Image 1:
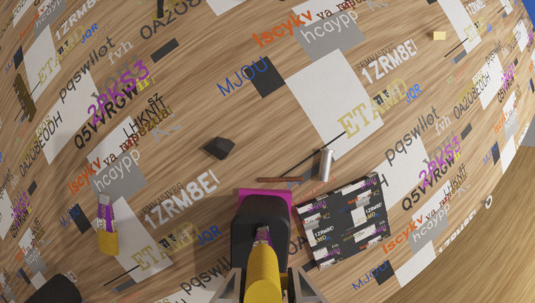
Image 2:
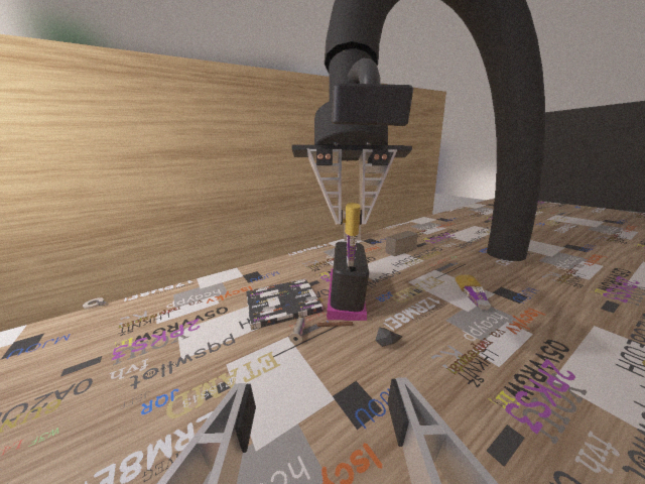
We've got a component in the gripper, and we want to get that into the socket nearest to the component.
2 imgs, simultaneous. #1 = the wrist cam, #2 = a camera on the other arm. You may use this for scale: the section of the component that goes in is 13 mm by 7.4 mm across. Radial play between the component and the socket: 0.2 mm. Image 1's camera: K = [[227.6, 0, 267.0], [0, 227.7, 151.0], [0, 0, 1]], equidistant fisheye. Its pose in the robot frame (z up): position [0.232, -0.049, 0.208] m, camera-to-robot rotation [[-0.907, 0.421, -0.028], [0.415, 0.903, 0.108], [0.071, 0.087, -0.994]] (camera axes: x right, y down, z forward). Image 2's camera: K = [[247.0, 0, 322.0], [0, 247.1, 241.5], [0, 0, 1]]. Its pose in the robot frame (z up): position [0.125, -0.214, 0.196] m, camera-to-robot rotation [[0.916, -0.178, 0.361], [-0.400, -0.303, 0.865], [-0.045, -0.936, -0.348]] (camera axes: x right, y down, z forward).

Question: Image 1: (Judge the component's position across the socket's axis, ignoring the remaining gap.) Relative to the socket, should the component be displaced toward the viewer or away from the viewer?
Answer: Away from the viewer
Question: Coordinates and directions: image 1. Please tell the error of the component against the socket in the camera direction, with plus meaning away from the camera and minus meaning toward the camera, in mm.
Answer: -1 mm
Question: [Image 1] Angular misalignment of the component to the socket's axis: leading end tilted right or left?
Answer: left
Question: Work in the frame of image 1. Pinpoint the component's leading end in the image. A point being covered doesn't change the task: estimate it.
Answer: (262, 234)
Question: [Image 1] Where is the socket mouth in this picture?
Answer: (257, 230)
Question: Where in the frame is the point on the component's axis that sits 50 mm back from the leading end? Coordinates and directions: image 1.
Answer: (262, 278)
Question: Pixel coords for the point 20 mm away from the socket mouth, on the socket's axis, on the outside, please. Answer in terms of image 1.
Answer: (254, 244)
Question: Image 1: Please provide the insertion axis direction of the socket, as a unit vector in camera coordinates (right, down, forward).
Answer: [0.05, -0.08, 1.00]
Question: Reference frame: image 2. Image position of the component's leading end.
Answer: (350, 264)
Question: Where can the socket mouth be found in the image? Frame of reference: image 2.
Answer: (353, 269)
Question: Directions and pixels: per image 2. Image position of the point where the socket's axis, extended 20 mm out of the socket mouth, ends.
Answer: (355, 253)
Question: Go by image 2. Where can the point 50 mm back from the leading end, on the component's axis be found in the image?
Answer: (352, 223)
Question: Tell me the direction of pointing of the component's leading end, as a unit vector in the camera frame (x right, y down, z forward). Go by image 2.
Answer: [-0.01, 0.94, 0.35]
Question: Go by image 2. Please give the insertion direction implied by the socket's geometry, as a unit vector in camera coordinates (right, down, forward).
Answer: [-0.07, 0.93, 0.36]
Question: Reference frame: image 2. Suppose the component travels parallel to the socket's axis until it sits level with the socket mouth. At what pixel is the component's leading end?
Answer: (349, 269)
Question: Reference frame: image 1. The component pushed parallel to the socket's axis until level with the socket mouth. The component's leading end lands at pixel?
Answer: (263, 230)
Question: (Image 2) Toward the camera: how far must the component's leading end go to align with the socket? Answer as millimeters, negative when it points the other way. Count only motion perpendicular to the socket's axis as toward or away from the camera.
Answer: -1
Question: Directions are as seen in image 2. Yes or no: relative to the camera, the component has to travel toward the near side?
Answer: No
